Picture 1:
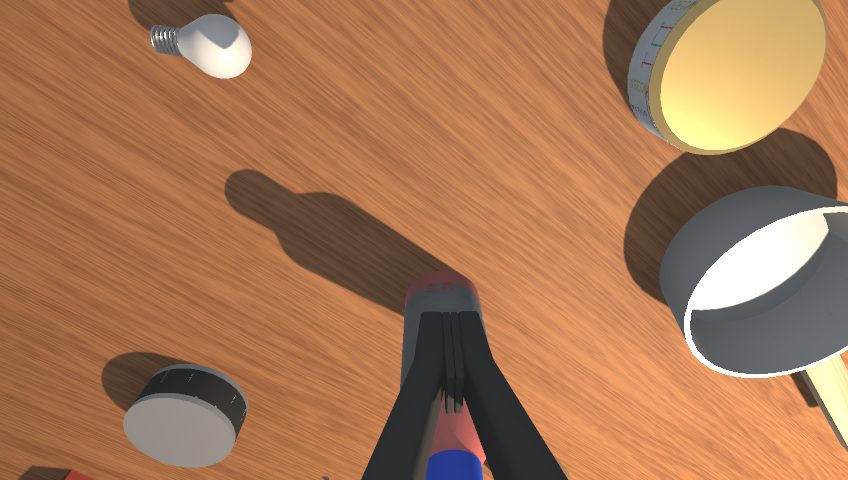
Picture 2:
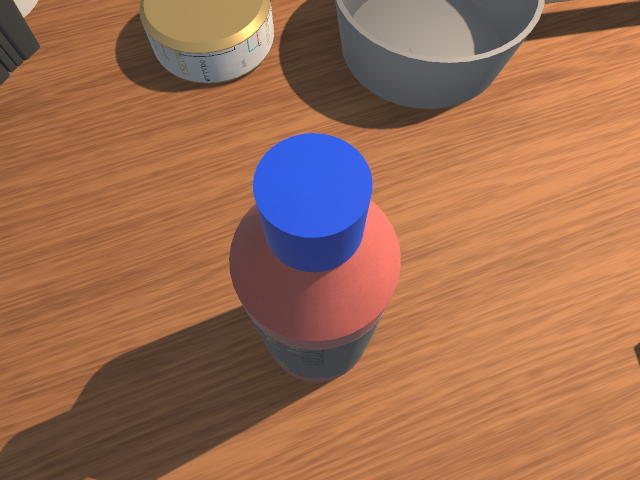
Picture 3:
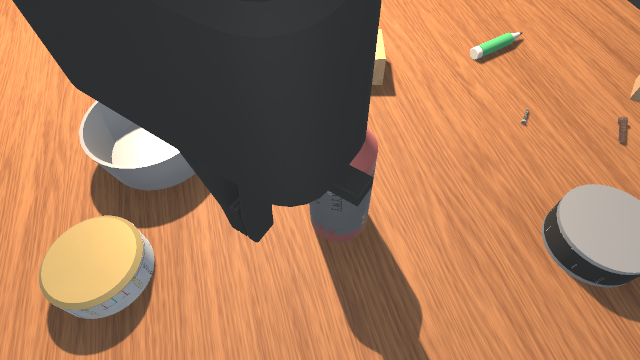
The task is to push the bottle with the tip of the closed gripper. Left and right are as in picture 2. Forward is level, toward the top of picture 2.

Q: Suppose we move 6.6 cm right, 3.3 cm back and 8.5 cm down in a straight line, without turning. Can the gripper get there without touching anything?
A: No
